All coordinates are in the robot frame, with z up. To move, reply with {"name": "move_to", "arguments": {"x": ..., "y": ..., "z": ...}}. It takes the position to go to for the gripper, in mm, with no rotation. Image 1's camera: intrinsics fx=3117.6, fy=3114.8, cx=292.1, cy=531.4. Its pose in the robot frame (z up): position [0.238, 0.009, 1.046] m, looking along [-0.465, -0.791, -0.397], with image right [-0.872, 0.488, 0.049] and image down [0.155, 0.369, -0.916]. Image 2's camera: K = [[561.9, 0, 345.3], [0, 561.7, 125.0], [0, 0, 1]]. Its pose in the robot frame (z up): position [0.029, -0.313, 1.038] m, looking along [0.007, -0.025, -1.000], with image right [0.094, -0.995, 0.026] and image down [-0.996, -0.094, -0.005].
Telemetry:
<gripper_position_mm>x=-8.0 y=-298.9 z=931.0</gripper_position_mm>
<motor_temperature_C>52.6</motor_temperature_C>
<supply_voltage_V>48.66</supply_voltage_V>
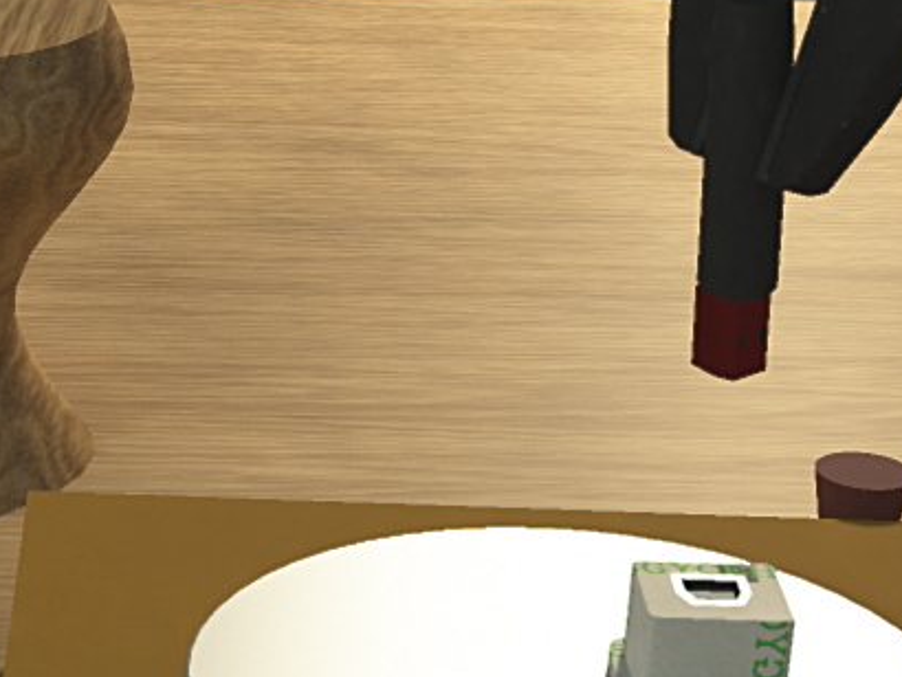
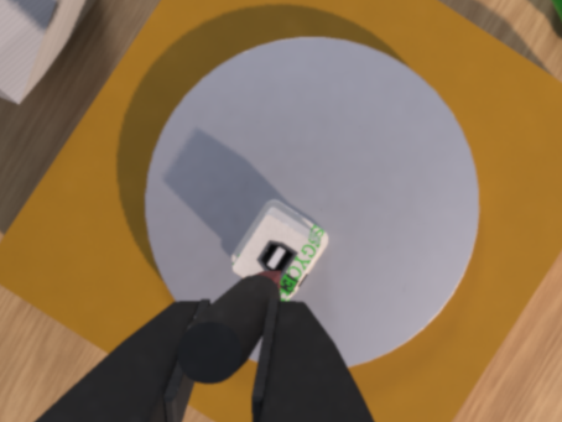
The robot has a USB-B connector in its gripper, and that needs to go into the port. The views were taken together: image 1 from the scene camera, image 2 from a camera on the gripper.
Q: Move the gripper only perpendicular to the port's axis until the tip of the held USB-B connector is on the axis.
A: {"name": "move_to", "arguments": {"x": -8.5, "y": -298.3, "z": 931.0}}
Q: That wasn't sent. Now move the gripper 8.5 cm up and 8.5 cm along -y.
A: {"name": "move_to", "arguments": {"x": -8.0, "y": -383.9, "z": 1016.0}}
